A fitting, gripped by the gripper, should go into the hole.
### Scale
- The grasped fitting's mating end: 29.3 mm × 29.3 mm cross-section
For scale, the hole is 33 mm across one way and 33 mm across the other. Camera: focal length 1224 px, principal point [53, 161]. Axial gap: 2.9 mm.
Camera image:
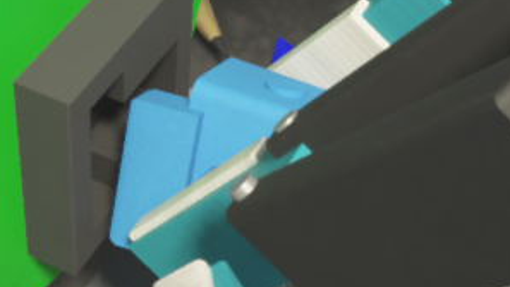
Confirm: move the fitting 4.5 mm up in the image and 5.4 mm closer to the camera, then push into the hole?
Not yet. Swing the fitting's rear end 6 degrees down in the image, pivoting on its leading end. Twist it 26 degrees counterclockwise, as seen from its rear end. Then make that move, and push it straight in.
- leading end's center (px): [148, 150]
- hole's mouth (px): [135, 120]
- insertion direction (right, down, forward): [-0.84, -0.36, 0.39]
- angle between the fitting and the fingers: 53 degrees
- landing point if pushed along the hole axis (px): [135, 145]
